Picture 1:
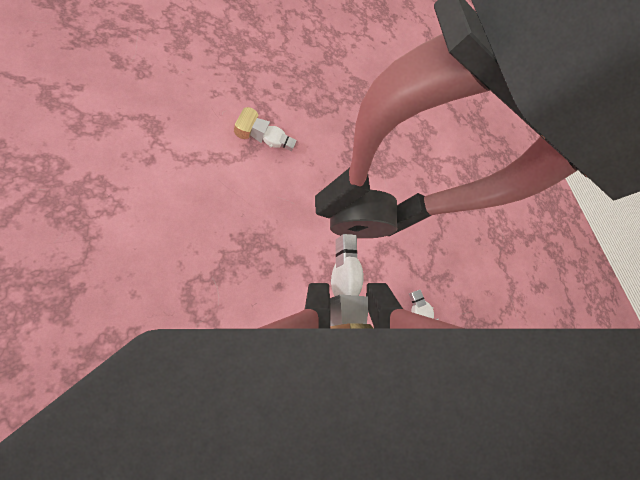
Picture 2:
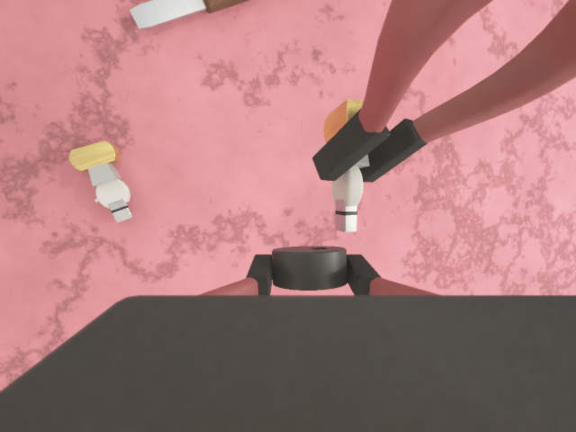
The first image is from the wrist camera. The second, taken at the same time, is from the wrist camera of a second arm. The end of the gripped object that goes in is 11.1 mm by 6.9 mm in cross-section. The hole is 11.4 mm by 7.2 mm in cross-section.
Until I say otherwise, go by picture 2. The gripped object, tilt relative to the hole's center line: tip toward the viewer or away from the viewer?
Away
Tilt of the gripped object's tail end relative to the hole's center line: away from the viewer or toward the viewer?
Toward
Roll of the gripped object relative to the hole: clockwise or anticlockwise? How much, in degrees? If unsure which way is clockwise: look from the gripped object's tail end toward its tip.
5 degrees anticlockwise
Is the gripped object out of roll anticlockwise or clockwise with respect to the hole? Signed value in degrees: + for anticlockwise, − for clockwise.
5
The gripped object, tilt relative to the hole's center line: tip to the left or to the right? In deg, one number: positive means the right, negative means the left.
-2
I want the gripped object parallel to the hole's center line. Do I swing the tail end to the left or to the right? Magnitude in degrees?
2 degrees left
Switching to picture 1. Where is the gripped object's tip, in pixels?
(345, 237)
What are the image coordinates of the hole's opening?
(357, 228)
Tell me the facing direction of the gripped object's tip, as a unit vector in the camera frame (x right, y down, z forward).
[0.00, -0.94, 0.34]
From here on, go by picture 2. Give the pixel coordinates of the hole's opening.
(319, 248)
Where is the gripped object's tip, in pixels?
(346, 230)
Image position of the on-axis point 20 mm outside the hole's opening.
(317, 206)
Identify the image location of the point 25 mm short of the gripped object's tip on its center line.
(346, 176)
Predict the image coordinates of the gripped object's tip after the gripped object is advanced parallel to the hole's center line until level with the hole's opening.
(346, 248)
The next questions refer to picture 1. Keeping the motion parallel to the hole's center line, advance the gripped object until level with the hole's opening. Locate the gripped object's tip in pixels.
(345, 221)
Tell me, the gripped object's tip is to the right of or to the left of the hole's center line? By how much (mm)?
6.0 mm left
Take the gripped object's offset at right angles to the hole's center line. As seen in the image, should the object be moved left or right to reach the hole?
Right
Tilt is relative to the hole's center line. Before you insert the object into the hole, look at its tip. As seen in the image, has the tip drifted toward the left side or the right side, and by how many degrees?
The left side, 3 degrees
